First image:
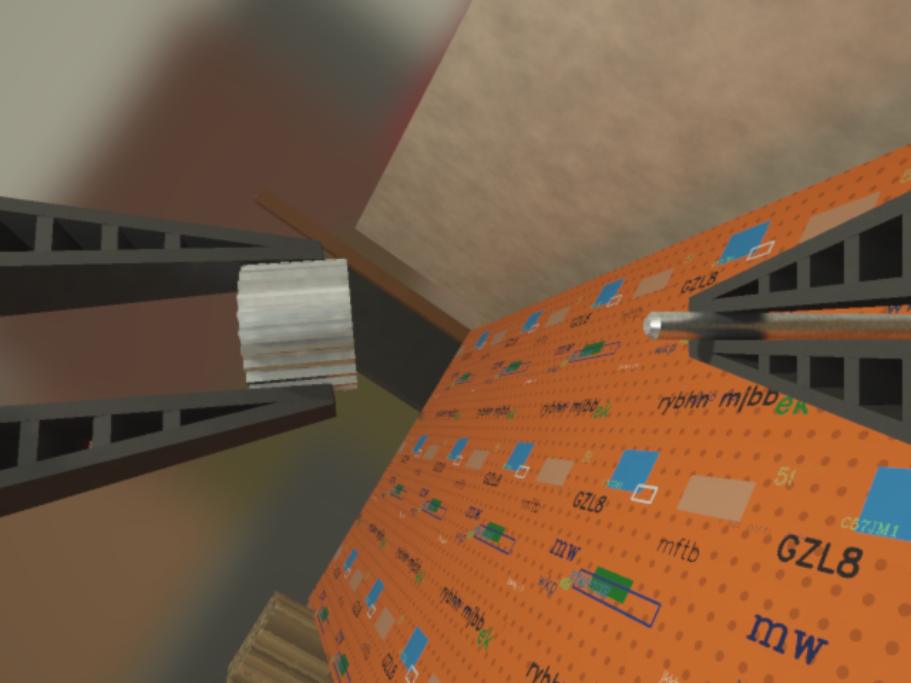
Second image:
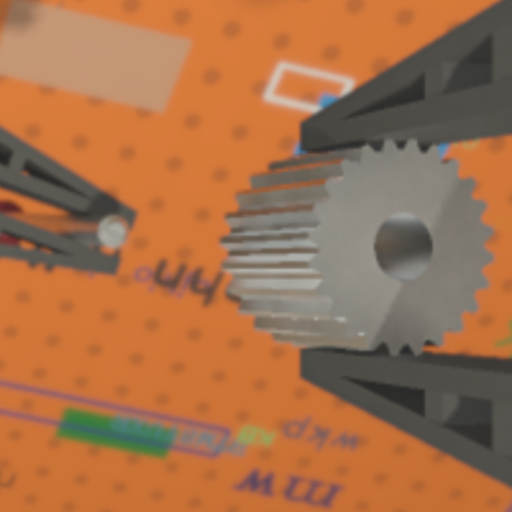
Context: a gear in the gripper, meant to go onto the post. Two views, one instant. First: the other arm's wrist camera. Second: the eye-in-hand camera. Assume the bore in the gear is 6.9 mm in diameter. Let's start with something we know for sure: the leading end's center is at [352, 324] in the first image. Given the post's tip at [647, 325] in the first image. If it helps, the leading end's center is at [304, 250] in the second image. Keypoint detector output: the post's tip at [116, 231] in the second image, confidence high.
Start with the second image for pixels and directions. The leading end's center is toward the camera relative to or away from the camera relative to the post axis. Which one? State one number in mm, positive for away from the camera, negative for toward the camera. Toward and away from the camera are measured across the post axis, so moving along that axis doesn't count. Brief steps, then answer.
The second image: leading end at [304, 250], post at [116, 231]
The first image: leading end at [352, 324], post at [647, 325]
Let g be the gap along the axis, d the offset away from the second image's camera, and s the offset downward in the second image
s ≈ 0.7 mm
In the second image it looks 21.6 mm out along the axis: 0.36 g + 0.93 d = 21.6
In the first image it looks 48.2 mm out along the axis: 0.88 g + 0.46 d + 0.14 s = 48.2
Solving: g = 53.3 mm, d = 2.6 mm
Final answer: 2.6

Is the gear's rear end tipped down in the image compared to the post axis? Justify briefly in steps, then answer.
Leading end at [304, 250]
10 mm back along its center line: [360, 248]
If it were straight, that would be at [354, 254]
The difference has a component of 6.3 px up in the image
At about 9.33 px/mm, that's 6.3 / 9.33 = 0.7 mm
Its rear end leans asin(0.7 / 10) = 4° that way, so its leading end points down in the image
Final answer: no

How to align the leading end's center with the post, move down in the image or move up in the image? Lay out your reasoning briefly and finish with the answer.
Leading end at [304, 250], post at [116, 231]
Gap along the axis ≈ 53.6 mm
Pushed straight on, it lands at [129, 237]
Its miss has a component of 4.5 px down in the image
Scale that way ≈ 6.21 px/mm
Offset = 4.5 / 6.21 = 0.7 mm
Final answer: up
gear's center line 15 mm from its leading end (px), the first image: [261, 331]
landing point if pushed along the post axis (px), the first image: [640, 325]

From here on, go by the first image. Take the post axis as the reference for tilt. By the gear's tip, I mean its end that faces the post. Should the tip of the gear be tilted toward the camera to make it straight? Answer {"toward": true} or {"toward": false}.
{"toward": false}

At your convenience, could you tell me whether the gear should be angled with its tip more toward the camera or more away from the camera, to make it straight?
Away
